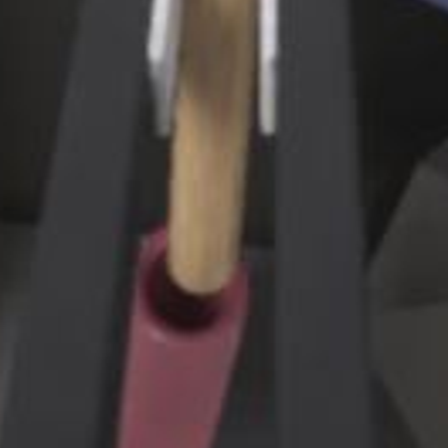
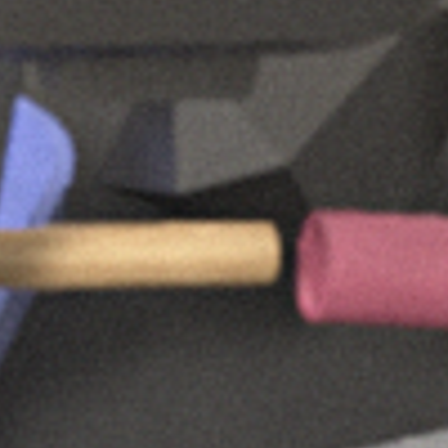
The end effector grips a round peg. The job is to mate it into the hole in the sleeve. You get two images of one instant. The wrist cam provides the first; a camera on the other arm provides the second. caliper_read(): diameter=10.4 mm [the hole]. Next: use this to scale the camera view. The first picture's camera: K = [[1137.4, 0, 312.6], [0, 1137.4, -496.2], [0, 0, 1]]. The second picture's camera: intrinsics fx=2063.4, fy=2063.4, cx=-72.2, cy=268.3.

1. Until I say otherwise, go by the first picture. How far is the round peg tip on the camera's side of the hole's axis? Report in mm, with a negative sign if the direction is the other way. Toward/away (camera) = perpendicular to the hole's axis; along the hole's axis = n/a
1.1
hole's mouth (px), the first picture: (190, 279)
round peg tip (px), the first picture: (203, 257)
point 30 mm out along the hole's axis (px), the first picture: (230, 107)
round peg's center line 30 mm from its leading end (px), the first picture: (215, 73)
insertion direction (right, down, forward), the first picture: [-0.19, 0.90, 0.40]
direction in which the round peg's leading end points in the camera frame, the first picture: [-0.08, 0.91, 0.40]
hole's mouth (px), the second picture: (312, 266)
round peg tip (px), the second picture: (267, 253)
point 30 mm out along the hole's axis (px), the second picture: (91, 254)
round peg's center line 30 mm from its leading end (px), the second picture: (48, 257)
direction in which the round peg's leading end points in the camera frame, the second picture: [0.98, -0.02, 0.18]
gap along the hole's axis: 6.4 mm
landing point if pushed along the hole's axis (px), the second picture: (313, 255)
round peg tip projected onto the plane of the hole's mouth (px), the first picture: (195, 291)
